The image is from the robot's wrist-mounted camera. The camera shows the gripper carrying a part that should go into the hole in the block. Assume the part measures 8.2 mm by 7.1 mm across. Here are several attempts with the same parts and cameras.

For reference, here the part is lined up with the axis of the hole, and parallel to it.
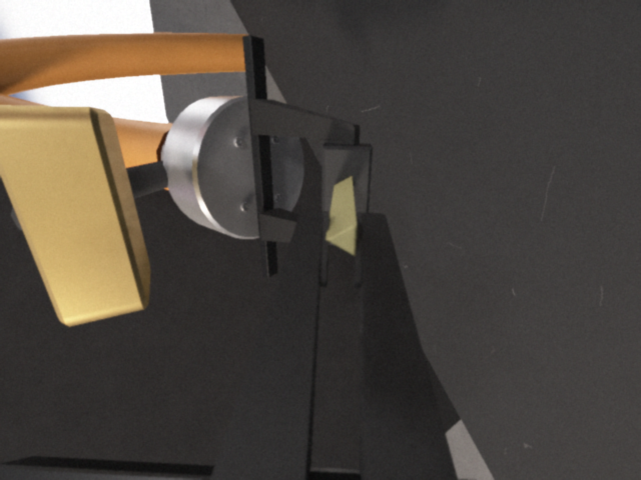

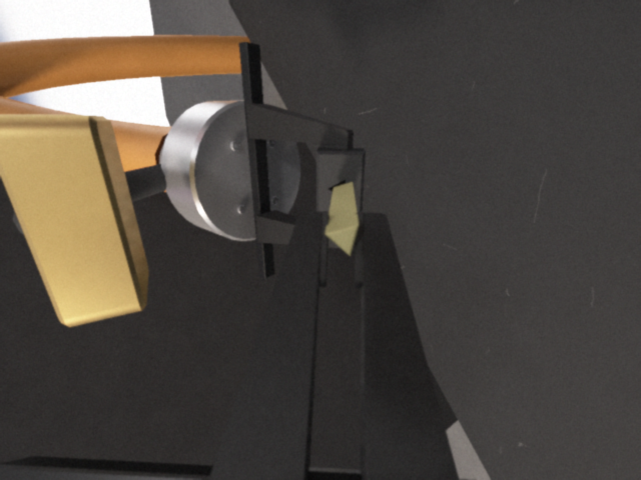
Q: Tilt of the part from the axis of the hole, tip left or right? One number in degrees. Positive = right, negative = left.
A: 0

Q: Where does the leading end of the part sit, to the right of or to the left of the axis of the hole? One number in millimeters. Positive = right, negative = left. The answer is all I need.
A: 2.3

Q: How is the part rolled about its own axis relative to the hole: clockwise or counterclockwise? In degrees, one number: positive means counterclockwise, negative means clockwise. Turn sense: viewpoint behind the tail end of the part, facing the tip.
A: -12

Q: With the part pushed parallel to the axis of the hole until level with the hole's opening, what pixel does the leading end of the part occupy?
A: (344, 188)

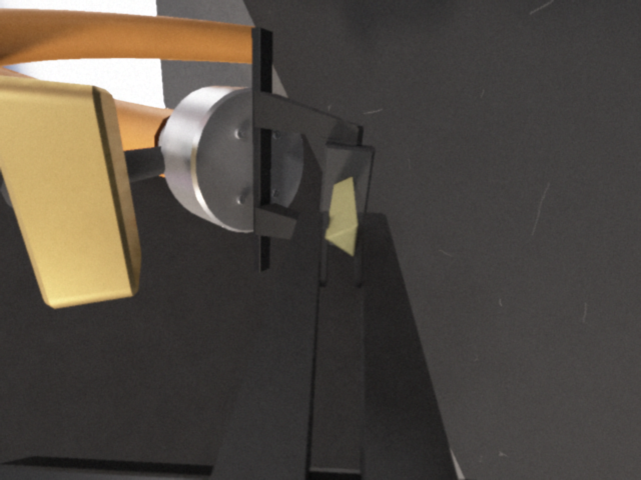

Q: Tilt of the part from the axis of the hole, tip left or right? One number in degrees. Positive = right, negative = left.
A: 0

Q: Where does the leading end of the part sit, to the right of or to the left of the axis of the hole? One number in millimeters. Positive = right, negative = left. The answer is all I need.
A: 0.0

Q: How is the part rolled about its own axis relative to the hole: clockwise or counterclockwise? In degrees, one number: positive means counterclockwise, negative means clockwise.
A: 0

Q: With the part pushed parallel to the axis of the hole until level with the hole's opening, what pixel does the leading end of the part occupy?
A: (345, 185)

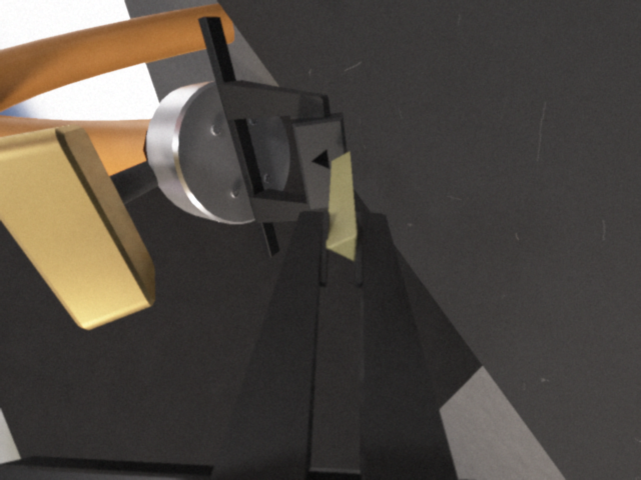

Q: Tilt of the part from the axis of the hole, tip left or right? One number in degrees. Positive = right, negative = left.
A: 0

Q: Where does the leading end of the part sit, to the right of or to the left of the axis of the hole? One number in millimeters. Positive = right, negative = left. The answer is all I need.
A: 8.7

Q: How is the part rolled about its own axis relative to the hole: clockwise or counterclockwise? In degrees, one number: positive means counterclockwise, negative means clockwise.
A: -8

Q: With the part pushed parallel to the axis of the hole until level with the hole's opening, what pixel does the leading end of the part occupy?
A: (343, 157)

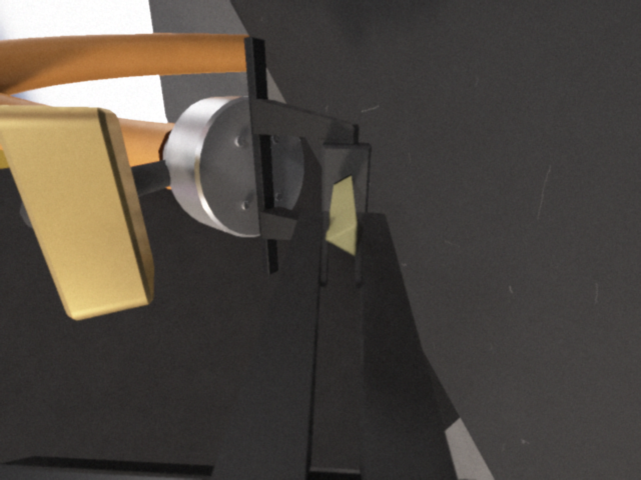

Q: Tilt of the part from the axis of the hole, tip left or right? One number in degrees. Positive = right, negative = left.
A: 0

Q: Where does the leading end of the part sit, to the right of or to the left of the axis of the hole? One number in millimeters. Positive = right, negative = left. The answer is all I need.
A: 0.0

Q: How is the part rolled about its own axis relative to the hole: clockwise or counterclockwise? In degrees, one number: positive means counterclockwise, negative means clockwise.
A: 0

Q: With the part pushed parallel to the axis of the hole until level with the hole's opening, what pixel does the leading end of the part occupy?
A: (345, 183)

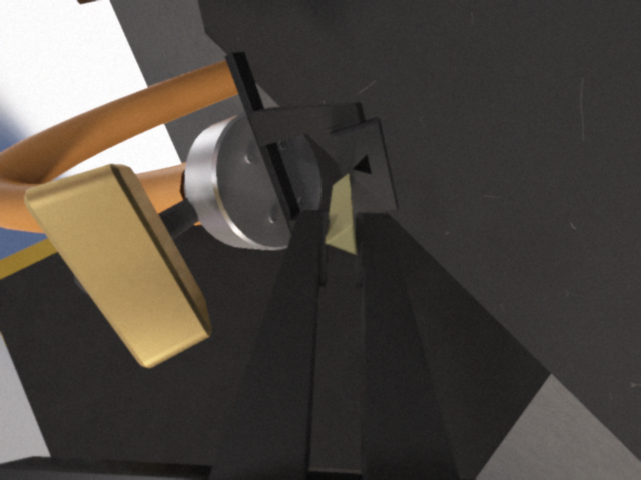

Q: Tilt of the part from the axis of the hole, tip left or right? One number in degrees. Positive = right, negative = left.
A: 0

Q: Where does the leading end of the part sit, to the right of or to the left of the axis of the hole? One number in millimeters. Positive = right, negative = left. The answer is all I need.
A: -7.7

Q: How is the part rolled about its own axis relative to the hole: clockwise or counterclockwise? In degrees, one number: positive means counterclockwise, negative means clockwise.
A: -8

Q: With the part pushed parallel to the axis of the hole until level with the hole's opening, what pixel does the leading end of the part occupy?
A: (344, 183)
